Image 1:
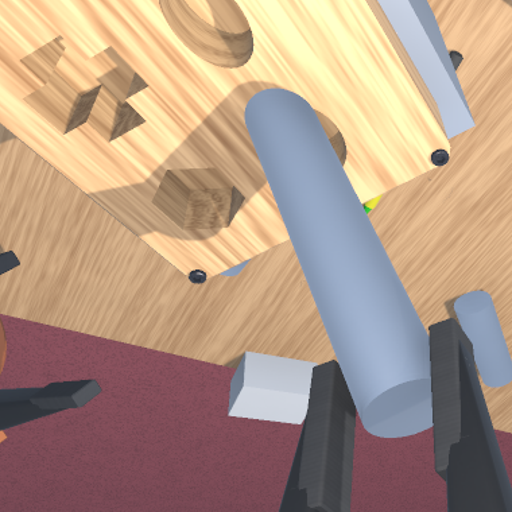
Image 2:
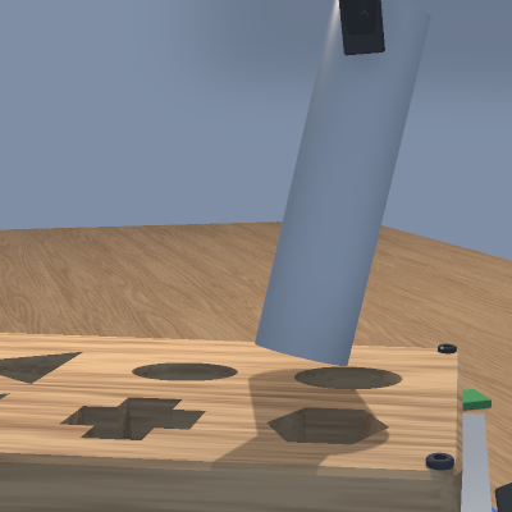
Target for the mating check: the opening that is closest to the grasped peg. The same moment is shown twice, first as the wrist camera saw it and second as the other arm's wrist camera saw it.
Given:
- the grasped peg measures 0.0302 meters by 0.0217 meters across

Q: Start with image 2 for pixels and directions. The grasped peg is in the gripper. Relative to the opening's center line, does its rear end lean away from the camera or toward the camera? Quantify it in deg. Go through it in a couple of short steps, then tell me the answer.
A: If it were straight, the grasped peg would be seen about 75° from end-on
It's seen about 84° from end-on
Its rear end leans 84 - 75 = 9° away from the camera, so its tip points toward the camera
=> Away, 9°
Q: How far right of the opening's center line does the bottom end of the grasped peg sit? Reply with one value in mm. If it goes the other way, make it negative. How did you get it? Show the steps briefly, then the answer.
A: Tip at (301, 354), opening at (348, 377)
Gap along the axis ≈ 6.8 mm
Pushed straight in, it lands at (301, 375)
Its miss has a component of 46.8 px left
Scale that way ≈ 3.16 px/mm
Offset = 46.8 / 3.16 = 14.8 mm
=> -14.8
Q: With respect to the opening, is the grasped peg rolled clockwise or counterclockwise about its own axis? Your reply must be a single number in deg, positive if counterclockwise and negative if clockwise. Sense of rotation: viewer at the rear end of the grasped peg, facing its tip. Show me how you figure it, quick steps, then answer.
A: Across its tip, its midline runs from (255, 343) to (346, 365)
Matched to the opening, that would run from (255, 343) to (346, 365)
So it's rolled about 0°
=> 0
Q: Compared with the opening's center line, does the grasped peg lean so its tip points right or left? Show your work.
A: Tip at (301, 354)
50 mm back along its center line: (337, 198)
If it were straight, that would be at (299, 193)
The difference has a component of 38.2 px right
At about 3.28 px/mm, that's 38.2 / 3.28 = 11.6 mm
Its rear end leans asin(11.6 / 50) = 13° that way, so its tip points left
=> Left
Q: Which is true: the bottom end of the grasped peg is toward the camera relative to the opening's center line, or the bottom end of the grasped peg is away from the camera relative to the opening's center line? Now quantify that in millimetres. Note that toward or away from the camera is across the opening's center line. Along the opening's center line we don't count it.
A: Away, 3.0 mm
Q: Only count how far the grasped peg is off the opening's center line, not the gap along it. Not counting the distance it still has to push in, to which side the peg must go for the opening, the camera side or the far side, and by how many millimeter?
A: To the camera side, 3.0 mm.
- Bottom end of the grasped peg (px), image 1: (282, 122)
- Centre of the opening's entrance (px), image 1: (306, 144)
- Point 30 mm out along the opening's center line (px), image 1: (307, 198)
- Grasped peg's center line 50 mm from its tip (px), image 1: (330, 228)
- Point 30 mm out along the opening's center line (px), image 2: (348, 283)
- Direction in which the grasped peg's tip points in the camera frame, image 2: [-0.24, 0.97, 0.10]
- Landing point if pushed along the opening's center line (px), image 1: (283, 111)
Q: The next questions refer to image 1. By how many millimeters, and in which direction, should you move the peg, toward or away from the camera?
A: 13.0 mm away from the camera
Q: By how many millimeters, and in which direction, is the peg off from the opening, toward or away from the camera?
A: 13.0 mm toward the camera
